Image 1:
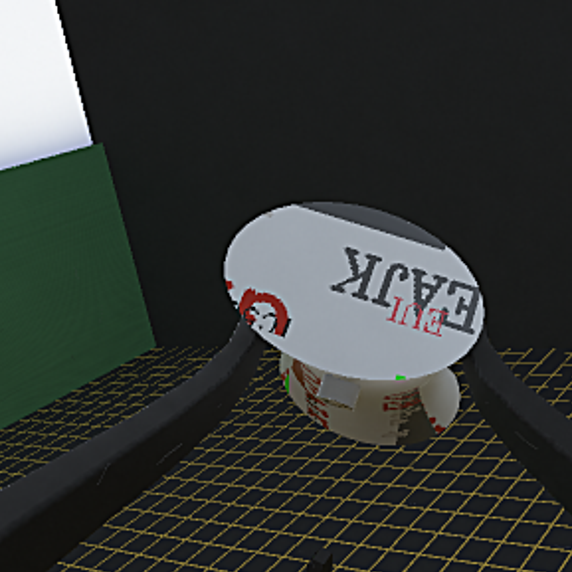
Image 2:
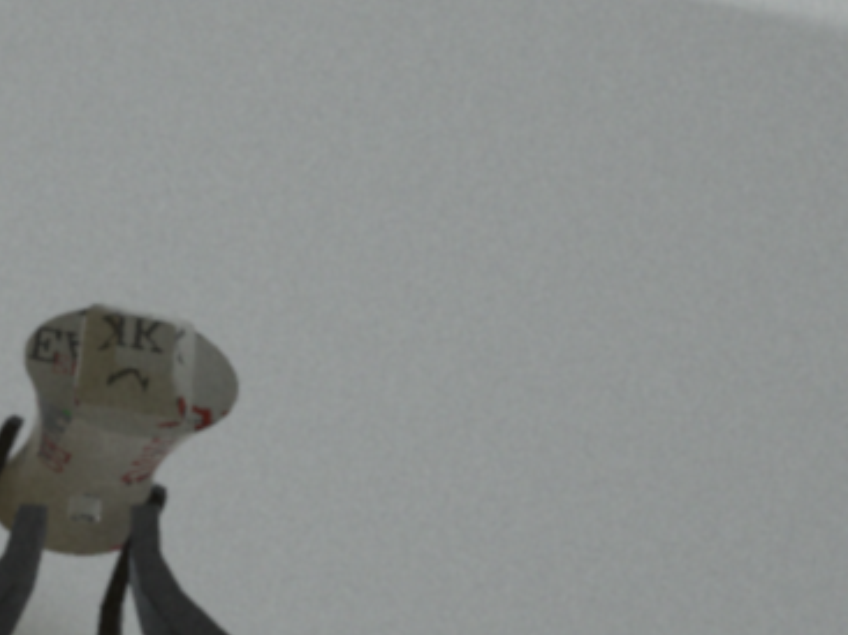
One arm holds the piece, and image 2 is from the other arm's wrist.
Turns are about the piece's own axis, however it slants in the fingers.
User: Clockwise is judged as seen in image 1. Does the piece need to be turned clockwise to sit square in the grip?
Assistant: No
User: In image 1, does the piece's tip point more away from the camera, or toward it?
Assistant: Away
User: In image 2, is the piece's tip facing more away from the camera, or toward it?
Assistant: Toward
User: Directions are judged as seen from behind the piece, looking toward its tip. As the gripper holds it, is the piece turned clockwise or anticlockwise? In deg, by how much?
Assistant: 18° clockwise
